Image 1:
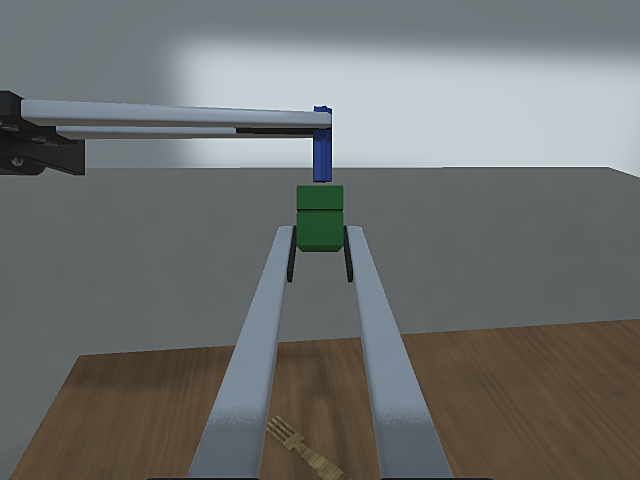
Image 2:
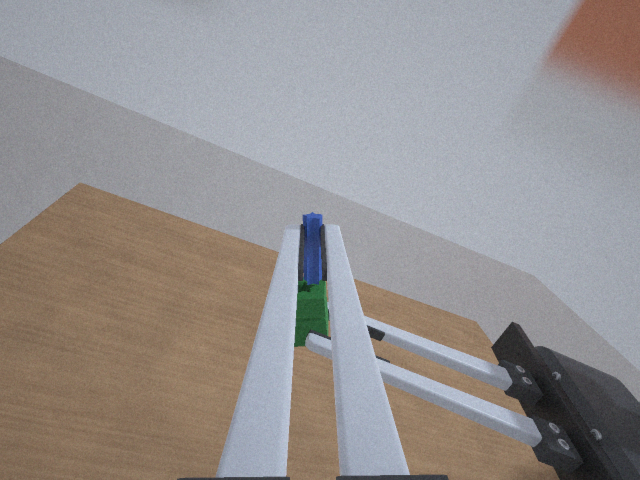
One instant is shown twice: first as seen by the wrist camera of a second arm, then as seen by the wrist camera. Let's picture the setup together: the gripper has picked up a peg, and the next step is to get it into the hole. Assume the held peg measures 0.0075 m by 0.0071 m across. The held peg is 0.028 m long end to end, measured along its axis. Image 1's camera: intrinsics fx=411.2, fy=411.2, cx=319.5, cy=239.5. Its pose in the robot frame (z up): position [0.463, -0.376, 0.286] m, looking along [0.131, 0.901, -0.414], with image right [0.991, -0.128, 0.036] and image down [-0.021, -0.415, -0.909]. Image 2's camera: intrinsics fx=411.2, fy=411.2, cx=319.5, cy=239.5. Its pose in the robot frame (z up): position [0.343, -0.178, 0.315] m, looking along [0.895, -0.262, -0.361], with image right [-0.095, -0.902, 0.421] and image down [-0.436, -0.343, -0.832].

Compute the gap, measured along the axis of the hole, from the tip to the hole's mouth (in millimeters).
2.5 mm

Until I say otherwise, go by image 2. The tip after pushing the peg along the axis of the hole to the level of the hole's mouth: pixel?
[313, 286]

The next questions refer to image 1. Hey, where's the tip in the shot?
[321, 181]

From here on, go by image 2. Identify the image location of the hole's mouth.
[303, 287]

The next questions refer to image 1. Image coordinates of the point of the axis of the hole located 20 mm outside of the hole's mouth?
[319, 140]

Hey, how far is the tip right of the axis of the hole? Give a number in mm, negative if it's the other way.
0.7

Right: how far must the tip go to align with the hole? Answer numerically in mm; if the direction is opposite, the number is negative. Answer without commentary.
-0.7

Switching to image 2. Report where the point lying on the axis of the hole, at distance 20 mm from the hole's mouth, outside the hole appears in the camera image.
[299, 242]

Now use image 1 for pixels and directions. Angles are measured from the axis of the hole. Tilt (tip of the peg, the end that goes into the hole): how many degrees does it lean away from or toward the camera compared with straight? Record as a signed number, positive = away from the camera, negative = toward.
5°

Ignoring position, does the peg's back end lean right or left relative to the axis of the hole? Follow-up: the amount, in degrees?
0°

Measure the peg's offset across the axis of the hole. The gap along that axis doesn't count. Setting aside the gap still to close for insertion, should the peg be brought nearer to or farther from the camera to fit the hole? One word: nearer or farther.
farther

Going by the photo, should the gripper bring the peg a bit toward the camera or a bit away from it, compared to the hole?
A bit away from the camera, 3.8 mm.

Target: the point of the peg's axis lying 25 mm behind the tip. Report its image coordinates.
[321, 116]

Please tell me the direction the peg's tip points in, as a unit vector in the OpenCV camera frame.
[0.00, 1.00, 0.00]

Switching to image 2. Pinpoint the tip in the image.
[312, 280]

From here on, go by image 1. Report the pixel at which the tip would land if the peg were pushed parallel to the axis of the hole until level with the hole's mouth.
[321, 187]

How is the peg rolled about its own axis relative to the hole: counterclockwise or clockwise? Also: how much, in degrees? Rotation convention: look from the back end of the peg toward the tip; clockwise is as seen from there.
Counterclockwise, 5°

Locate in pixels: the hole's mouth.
[319, 189]

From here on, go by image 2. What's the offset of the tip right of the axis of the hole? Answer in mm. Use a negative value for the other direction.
3.8

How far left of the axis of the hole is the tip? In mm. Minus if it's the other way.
-3.8
